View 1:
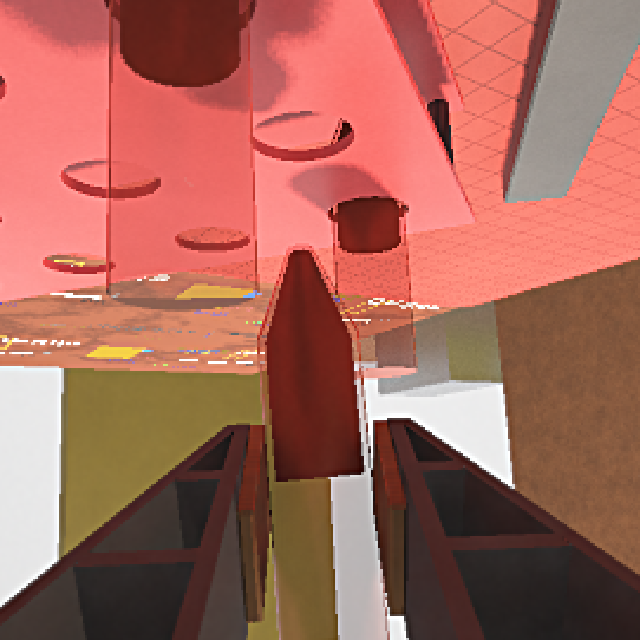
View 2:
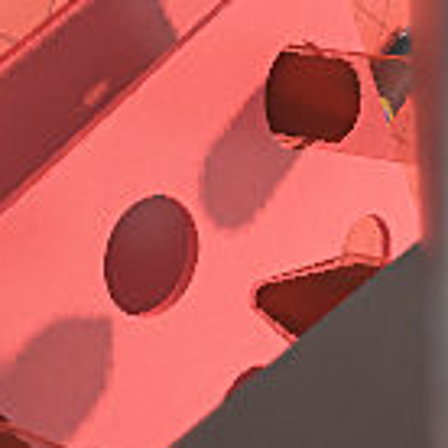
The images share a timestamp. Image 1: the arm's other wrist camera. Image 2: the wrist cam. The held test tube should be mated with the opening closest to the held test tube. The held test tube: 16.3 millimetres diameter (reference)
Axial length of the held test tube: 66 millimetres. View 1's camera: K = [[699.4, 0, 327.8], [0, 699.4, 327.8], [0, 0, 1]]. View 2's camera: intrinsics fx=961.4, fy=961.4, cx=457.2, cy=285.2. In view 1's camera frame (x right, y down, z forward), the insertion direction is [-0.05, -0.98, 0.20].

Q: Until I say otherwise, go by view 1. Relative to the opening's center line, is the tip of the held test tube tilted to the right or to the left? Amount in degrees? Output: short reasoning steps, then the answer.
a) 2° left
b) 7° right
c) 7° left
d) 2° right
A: Tip at (300, 248)
50 mm back along its center line: (327, 565)
If it were straight, that would be at (315, 566)
The difference has a component of 12.7 px to the right
At about 6.65 px/mm, that's 12.7 / 6.65 = 1.9 mm
Its tail end leans asin(1.9 / 50) = 2° that way, so its tip points to the left
Answer: a

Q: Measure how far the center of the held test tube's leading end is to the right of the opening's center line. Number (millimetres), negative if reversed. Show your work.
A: Tip at (300, 248), opening at (302, 138)
Gap along the axis ≈ 20.0 mm
Pushed straight in, it lands at (294, 136)
Its miss has a component of 7.4 px to the left
Scale that way ≈ 5.85 px/mm
Offset = 7.4 / 5.85 = 1.3 mm
Answer: -1.3

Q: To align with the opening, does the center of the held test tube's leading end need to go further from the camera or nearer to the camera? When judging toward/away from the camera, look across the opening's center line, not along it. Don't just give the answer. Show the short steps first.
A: View 1: tip at (300, 248), opening at (302, 138)
View 2: tip at (258, 295), opening at (154, 257)
Let g be the gap along the axis, d the offset away from view 1's camera, and s the offset to the right in view 1
s ≈ -1.3 mm
In view 1 it looks 17.5 mm out along the axis: 0.89 g + 0.45 d = 17.5
In view 2 it looks 1.5 mm across the axis (down is positive): -0.56 d - 0.83 s = 1.5
Solving: g = 20.0 mm, d = -0.8 mm
Answer: further
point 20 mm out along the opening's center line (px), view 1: (307, 249)
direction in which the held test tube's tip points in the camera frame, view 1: [-0.09, -0.98, 0.20]
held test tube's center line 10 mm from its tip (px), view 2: (317, 309)
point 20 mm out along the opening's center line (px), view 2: (260, 284)
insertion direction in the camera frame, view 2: [-0.87, -0.20, 0.46]
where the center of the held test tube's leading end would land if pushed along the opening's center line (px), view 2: (151, 267)

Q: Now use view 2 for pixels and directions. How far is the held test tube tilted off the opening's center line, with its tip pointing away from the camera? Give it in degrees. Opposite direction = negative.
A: 1

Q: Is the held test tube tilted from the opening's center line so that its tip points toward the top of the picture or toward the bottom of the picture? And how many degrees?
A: down, 2°
